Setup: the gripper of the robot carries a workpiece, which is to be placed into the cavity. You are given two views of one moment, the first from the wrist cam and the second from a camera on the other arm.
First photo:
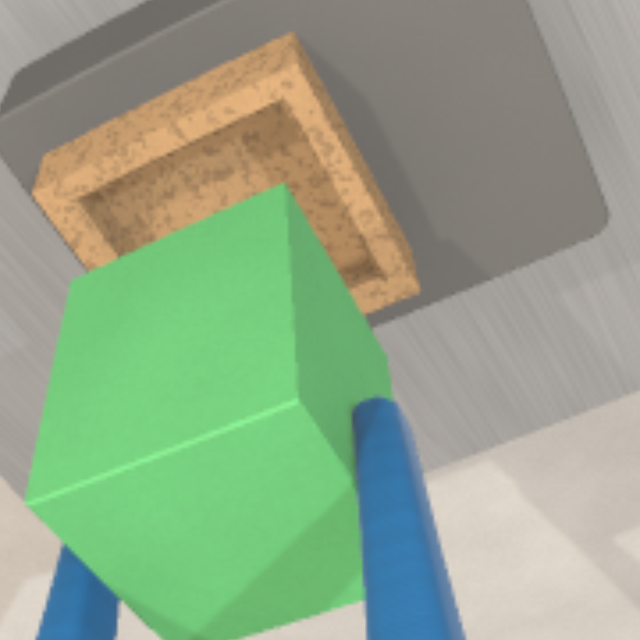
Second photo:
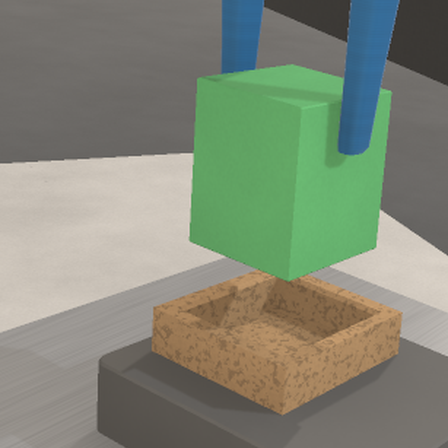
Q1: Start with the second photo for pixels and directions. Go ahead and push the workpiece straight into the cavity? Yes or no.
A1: Yes. It's lined up and straight, so push it straight in.
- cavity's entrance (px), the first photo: [231, 243]
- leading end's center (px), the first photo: [233, 317]
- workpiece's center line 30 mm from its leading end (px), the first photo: [231, 498]
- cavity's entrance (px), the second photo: [281, 309]
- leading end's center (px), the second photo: [284, 245]
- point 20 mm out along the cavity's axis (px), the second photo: [287, 226]
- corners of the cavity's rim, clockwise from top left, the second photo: [182, 307], [278, 272], [375, 311], [284, 354]
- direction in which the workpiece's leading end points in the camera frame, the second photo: [-0.12, 0.96, 0.27]
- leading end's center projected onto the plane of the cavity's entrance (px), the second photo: [279, 310]
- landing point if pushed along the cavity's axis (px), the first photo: [233, 246]
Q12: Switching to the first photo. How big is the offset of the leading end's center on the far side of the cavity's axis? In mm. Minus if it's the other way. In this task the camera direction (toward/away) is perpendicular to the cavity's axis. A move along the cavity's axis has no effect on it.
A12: 1
